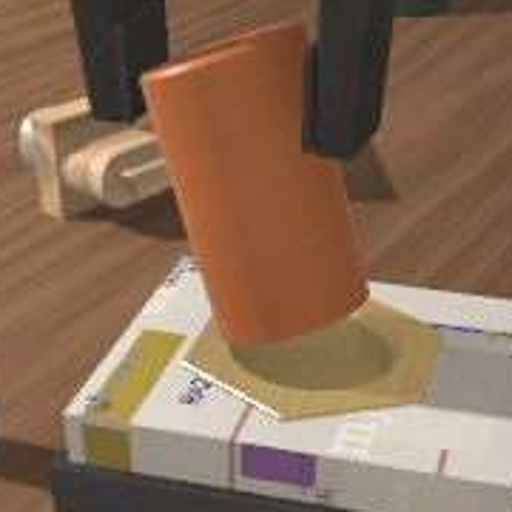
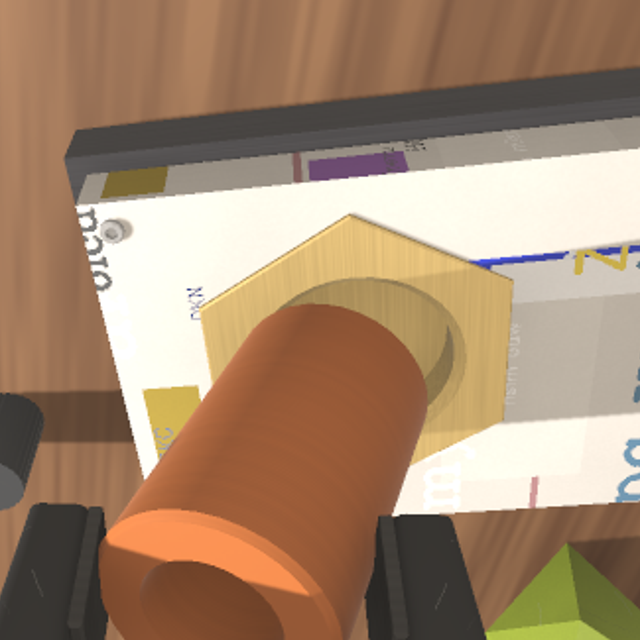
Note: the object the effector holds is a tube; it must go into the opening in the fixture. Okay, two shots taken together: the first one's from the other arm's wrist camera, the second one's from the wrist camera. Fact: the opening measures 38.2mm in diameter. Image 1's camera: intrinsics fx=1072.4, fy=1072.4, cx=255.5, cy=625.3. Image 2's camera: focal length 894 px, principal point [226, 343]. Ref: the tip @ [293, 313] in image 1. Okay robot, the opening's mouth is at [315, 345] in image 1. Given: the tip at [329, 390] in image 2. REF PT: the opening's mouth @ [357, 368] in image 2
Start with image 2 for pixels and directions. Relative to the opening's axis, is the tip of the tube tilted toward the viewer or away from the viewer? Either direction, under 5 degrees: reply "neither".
away

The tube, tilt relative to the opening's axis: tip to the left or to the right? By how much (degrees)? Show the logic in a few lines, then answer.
Tip at [329, 390]
50 mm back along its center line: [234, 573]
If it were straight, that would be at [350, 605]
The difference has a component of 111.1 px to the left
At about 6.83 px/mm, that's 111.1 / 6.83 = 16.3 mm
Its tail end leans asin(16.3 / 50) = 19° that way, so its tip points to the right
So: right, 19 degrees

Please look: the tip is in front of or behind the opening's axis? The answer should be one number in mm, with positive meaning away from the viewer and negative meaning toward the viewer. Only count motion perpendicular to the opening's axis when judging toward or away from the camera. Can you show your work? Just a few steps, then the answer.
Image 2: tip at [329, 390], opening at [357, 368]
Image 1: tip at [293, 313], opening at [315, 345]
Let g be the gap along the axis, d the offset away from image 2's camera, and s the offset to the right in image 2
s ≈ -5.9 mm
In image 2 it looks 3.4 mm out along the axis: 0.61 g + 0.79 d + 0.02 s = 3.4
In image 1 it looks 7.2 mm out along the axis: 0.88 g - 0.47 d - 0.08 s = 7.2
Solving: g = 7.1 mm, d = -1.0 mm
So: -1.0

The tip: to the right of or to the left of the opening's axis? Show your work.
Tip at [329, 390], opening at [357, 368]
Gap along the axis ≈ 7.1 mm
Pushed straight in, it lands at [327, 367]
Its miss has a component of 30.1 px to the left
Scale that way ≈ 5.11 px/mm
Offset = 30.1 / 5.11 = 5.9 mm
So: left

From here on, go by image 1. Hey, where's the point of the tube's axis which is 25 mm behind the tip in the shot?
[265, 208]

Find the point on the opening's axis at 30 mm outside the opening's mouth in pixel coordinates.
[322, 224]

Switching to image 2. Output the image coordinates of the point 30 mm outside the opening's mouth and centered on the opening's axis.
[372, 475]

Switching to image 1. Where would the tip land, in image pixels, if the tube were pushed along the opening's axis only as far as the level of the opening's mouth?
[292, 340]

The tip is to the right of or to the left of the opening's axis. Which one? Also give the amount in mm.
left, 5.6 mm
